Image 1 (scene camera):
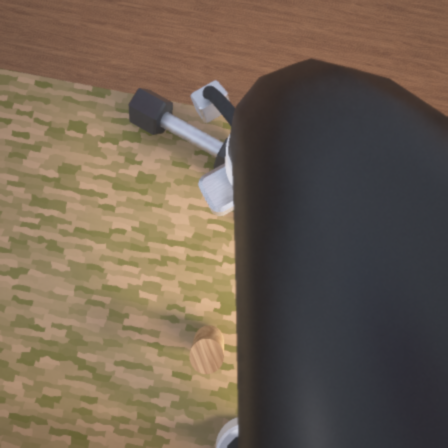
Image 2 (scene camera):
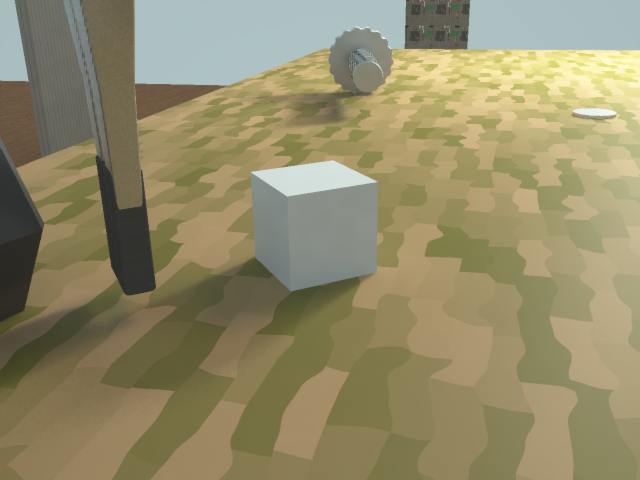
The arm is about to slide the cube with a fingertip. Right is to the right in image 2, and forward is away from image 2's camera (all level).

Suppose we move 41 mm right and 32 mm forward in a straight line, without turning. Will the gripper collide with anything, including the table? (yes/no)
yes
